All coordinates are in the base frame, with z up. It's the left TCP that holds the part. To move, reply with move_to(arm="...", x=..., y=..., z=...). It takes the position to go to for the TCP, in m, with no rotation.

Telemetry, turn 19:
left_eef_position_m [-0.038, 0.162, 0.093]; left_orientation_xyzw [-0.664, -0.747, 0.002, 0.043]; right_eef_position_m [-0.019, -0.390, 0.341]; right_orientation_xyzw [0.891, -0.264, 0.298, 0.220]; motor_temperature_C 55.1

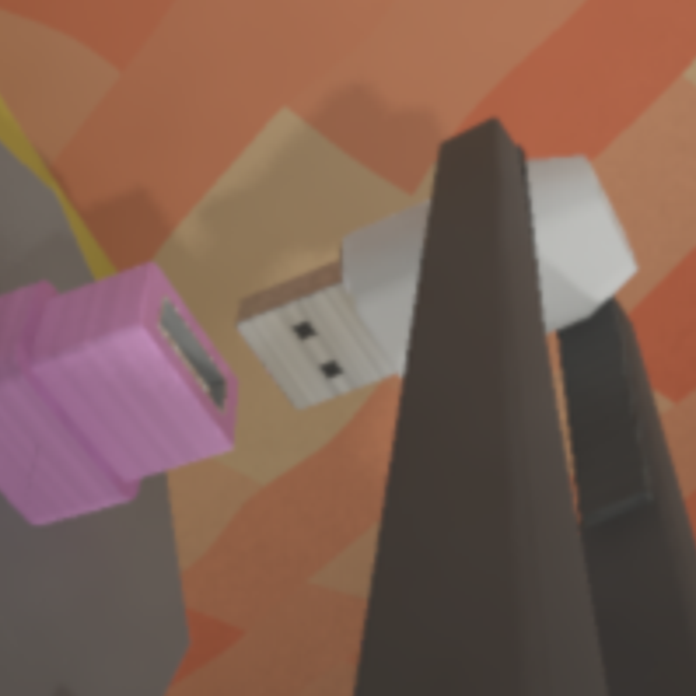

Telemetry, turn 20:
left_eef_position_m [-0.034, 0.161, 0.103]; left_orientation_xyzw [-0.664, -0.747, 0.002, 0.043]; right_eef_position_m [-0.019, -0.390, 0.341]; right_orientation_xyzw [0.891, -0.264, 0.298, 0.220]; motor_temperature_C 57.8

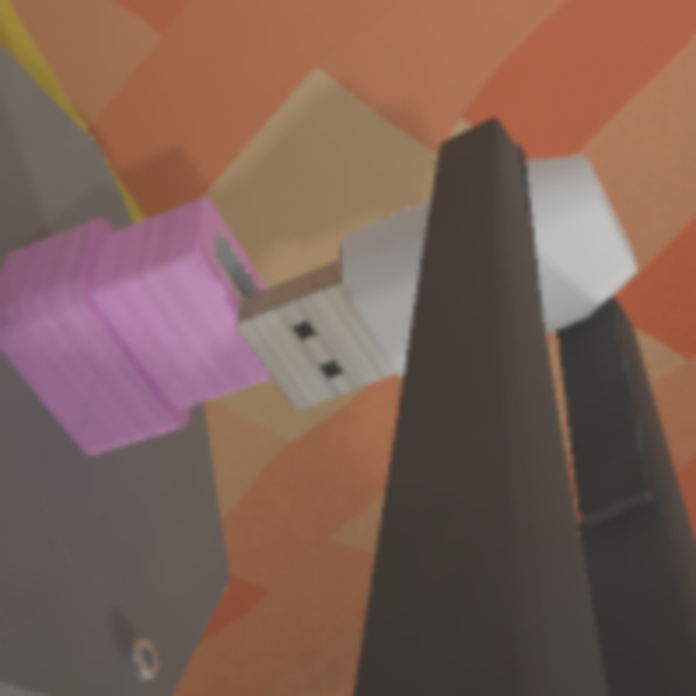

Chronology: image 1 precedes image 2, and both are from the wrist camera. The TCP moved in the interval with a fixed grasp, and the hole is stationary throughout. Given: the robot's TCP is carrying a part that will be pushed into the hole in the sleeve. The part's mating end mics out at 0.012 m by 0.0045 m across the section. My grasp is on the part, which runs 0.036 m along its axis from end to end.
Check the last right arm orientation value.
[0.891, -0.264, 0.298, 0.220]

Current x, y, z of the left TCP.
[-0.034, 0.161, 0.103]
